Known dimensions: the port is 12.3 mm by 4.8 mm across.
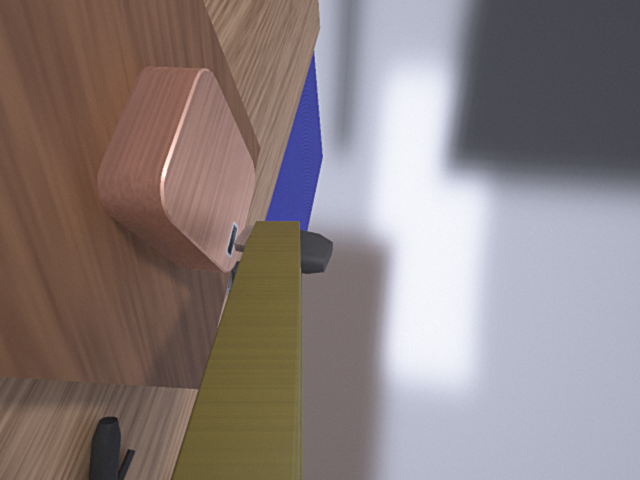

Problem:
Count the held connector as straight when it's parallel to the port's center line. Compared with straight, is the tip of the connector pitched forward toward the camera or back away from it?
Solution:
The tip is pitched back away from the camera.
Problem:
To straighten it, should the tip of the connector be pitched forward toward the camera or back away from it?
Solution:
The tip should be pitched forward toward the camera.
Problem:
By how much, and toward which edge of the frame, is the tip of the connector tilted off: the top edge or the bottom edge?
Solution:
7° toward the top edge
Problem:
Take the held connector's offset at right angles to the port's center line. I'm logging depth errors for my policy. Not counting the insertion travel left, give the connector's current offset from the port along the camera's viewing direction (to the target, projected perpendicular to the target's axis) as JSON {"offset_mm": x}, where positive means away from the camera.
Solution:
{"offset_mm": -2.6}
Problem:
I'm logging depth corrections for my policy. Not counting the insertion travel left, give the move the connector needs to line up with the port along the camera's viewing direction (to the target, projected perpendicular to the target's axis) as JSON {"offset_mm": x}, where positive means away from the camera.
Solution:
{"offset_mm": 2.6}
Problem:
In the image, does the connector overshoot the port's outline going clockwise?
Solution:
Yes.
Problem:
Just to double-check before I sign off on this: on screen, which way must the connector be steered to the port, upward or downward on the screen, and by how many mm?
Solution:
Downward, 1.3 mm
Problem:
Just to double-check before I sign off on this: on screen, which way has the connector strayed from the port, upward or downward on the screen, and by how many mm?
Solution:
Upward, 1.3 mm
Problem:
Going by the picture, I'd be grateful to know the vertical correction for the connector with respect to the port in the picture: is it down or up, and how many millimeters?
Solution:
Down, 1.3 mm
